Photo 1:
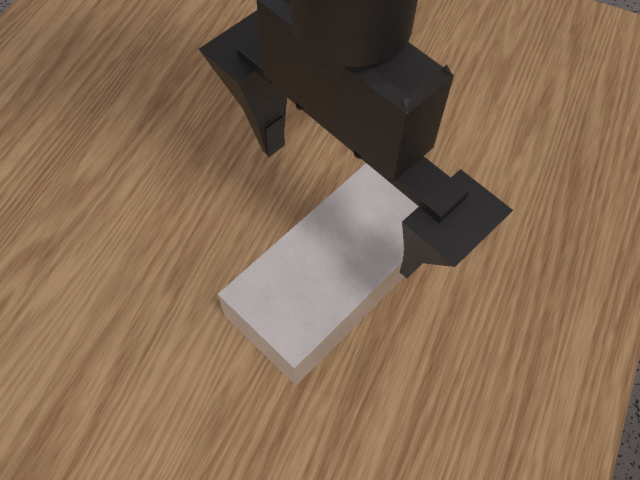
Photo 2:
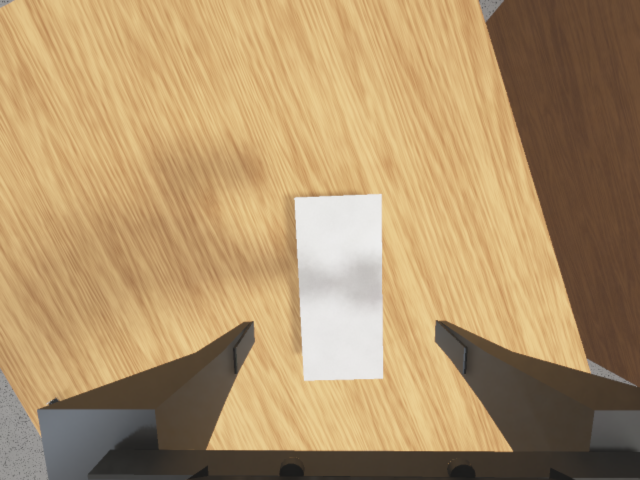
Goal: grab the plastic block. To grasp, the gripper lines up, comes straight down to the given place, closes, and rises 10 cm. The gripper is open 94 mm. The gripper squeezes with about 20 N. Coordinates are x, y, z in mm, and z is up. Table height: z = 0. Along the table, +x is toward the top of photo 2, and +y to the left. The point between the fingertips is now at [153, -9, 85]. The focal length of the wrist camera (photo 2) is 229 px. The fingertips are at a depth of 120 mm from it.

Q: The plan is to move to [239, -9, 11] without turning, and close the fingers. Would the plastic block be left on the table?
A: Yes.

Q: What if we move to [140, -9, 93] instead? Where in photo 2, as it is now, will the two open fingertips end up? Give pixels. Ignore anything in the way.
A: [250, 363] and [440, 363]

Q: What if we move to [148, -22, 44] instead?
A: [289, 308] and [423, 307]

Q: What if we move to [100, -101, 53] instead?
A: [405, 382] and [544, 382]

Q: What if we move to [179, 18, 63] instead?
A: [219, 272] and [373, 271]
